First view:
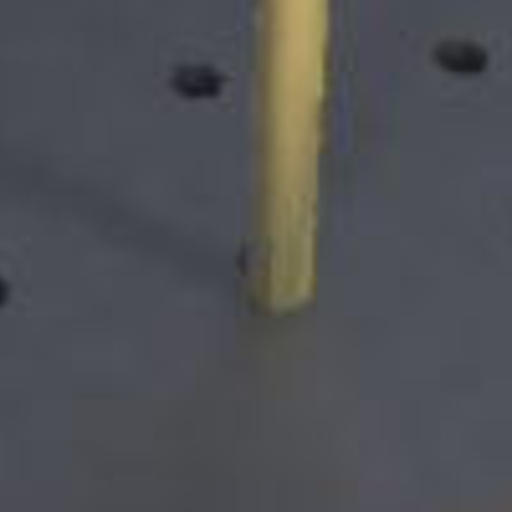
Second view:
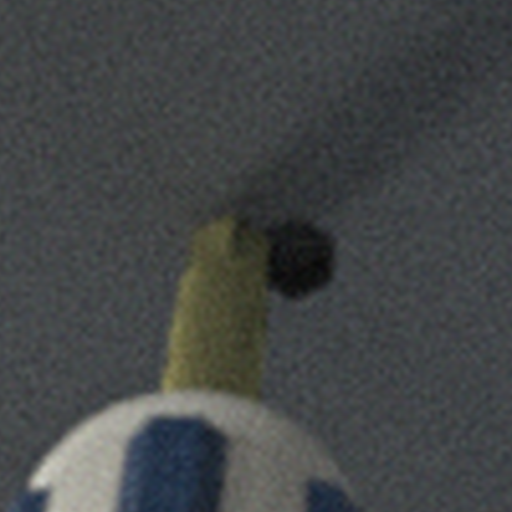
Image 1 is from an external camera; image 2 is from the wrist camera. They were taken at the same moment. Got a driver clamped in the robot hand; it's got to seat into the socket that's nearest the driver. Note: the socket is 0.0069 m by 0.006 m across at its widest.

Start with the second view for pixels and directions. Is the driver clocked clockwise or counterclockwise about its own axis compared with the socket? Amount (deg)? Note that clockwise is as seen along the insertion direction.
2 deg clockwise
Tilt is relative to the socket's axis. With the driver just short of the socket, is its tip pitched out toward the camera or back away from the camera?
Back away from the camera
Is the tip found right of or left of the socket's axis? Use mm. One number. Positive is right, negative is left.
-4.9
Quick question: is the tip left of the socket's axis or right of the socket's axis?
Left
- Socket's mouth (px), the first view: [267, 262]
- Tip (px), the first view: [279, 292]
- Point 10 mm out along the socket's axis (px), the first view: [275, 188]
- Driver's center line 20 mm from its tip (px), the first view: [285, 143]
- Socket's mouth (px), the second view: [294, 259]
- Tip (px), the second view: [228, 255]
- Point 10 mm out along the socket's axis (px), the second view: [290, 309]
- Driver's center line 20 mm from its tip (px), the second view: [217, 343]
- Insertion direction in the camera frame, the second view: [0.05, -0.44, 0.90]
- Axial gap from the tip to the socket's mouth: 0.3 mm
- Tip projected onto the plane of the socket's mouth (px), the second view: [229, 253]
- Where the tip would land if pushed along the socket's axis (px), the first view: [279, 294]
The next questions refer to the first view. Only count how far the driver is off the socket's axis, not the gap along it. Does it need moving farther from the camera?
Yes.
